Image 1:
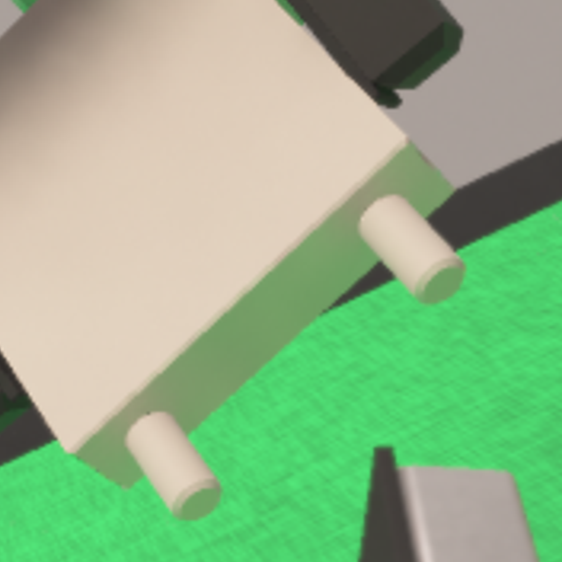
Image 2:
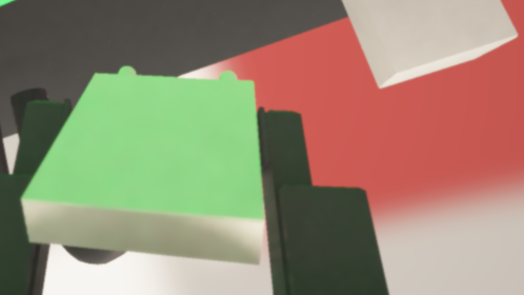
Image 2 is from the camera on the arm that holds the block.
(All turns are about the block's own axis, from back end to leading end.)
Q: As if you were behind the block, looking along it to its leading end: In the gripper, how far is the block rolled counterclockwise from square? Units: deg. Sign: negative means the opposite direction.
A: +4
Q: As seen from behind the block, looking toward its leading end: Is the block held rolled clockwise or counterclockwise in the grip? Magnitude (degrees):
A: Counterclockwise, 4°
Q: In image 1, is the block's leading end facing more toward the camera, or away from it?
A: Toward
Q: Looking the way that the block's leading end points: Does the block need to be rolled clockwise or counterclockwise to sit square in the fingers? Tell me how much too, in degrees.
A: Clockwise, 4°
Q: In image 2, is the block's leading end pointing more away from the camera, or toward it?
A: Away
